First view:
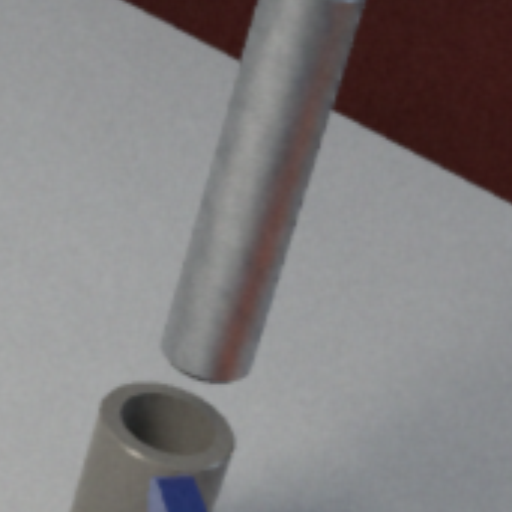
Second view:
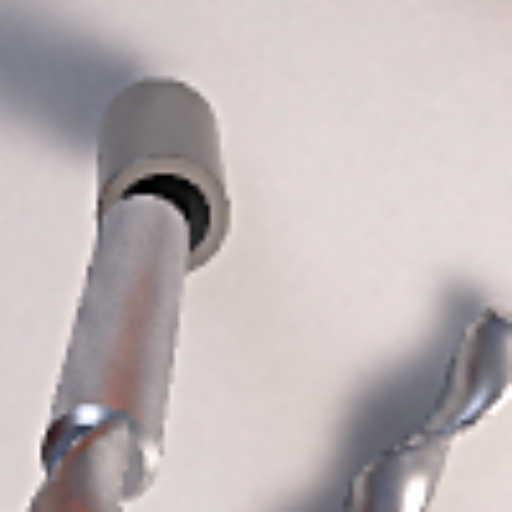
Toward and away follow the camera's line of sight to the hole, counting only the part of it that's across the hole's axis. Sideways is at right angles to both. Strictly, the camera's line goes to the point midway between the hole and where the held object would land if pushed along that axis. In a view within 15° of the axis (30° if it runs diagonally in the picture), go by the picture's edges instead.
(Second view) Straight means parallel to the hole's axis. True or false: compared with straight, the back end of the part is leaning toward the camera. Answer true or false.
false
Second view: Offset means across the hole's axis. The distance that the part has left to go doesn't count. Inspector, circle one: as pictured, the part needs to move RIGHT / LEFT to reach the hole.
Right
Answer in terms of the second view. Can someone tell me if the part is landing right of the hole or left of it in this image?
It's landing left of it.
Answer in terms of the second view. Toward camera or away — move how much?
1.7 mm away from the camera.
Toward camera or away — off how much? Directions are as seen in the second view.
1.7 mm toward the camera.
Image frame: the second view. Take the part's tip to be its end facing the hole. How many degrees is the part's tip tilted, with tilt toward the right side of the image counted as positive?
5.5°
